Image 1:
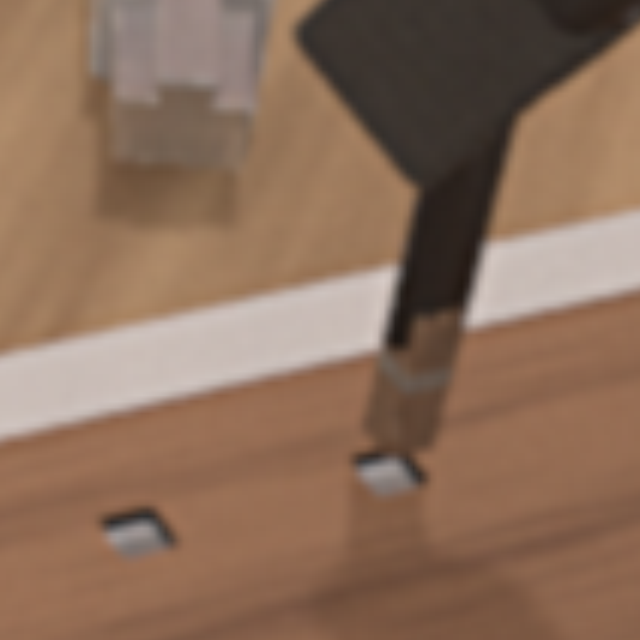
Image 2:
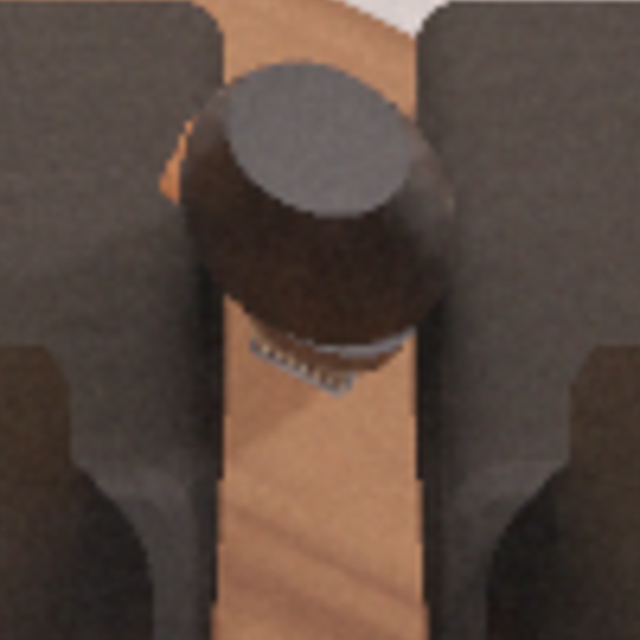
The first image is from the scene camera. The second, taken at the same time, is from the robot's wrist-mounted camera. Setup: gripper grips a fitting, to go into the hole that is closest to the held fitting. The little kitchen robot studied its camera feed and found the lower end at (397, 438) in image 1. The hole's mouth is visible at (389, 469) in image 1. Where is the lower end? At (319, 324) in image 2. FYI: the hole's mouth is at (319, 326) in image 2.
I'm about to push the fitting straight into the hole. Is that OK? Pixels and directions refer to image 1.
Yes. It's lined up and straight, so guide it straight in.
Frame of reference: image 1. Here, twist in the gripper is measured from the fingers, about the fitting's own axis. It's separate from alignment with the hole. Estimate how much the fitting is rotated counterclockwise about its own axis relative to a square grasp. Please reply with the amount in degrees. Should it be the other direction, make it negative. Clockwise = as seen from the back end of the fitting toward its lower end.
-26
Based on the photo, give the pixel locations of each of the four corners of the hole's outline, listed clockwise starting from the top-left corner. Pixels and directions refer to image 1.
(346, 456), (401, 443), (433, 482), (378, 496)
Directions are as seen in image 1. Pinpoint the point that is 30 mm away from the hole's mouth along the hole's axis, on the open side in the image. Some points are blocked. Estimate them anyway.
(474, 112)
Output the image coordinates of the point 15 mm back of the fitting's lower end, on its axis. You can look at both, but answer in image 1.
(439, 265)
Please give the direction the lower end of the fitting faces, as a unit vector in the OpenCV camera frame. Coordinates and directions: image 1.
[-0.04, 0.72, 0.70]
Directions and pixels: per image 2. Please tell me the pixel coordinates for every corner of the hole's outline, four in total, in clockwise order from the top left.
(294, 251), (394, 300), (344, 401), (244, 351)
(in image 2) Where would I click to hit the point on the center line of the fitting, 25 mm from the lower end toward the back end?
(319, 294)
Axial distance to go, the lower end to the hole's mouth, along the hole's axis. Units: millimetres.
2.9 mm
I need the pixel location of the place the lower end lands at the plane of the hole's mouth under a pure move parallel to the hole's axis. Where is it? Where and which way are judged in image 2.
(319, 327)
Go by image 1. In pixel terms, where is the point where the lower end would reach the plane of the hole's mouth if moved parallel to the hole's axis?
(390, 469)
